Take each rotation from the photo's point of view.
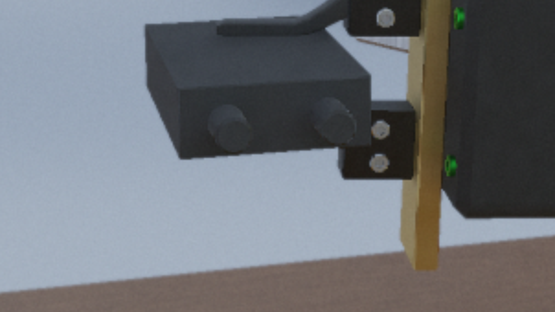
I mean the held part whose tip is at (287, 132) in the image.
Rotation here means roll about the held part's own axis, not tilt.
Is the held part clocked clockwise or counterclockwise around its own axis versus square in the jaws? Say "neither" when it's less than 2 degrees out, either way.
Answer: Counterclockwise
